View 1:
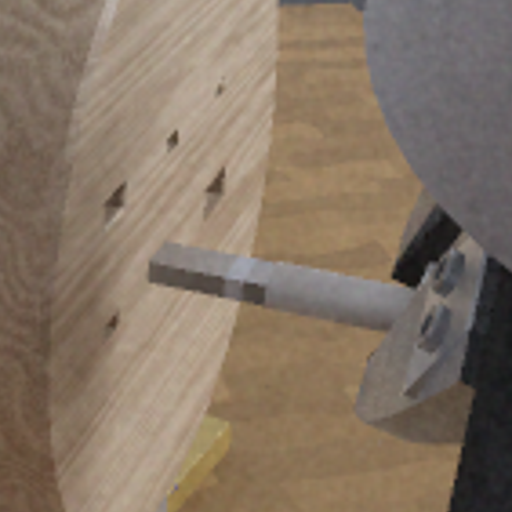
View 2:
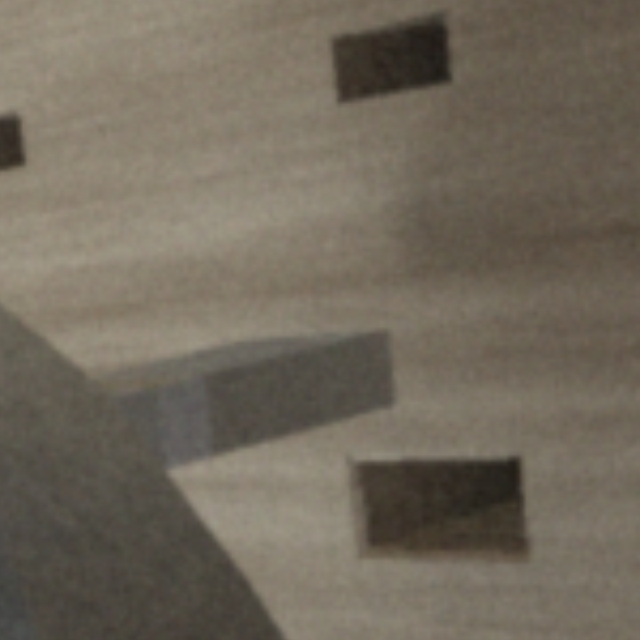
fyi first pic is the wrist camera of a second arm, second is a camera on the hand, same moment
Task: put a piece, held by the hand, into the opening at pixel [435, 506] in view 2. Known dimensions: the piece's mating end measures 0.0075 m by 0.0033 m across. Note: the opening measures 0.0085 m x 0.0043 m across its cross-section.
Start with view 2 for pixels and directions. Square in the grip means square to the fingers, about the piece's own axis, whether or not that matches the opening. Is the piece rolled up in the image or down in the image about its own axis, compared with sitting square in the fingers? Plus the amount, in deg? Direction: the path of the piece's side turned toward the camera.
27 deg down
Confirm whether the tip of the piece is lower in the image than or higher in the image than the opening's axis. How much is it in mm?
7.4 mm higher
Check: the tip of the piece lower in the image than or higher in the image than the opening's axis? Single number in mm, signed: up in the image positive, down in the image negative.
7.4
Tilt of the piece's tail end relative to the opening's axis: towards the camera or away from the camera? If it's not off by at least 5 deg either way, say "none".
none
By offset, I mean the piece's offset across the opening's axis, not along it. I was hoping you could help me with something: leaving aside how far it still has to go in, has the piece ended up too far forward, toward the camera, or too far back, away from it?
forward
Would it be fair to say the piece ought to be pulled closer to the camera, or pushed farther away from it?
pushed
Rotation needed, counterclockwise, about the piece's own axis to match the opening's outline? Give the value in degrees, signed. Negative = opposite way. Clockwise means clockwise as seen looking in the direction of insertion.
0
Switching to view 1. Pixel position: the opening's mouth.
(115, 206)
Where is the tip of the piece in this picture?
(156, 261)
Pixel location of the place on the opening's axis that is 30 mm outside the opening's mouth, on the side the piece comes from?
(310, 244)
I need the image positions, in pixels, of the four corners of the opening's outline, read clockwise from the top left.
(125, 182), (124, 208), (104, 231), (105, 204)
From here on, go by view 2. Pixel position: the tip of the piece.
(323, 370)
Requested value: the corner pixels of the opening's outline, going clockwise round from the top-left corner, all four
(353, 462), (514, 459), (523, 554), (362, 550)
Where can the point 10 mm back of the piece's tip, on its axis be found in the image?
(167, 410)
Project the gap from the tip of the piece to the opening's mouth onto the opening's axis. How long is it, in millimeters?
6.8 mm
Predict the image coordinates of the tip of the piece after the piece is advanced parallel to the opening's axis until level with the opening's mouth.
(420, 344)
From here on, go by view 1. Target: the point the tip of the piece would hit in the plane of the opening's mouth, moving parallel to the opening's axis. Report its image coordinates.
(113, 252)
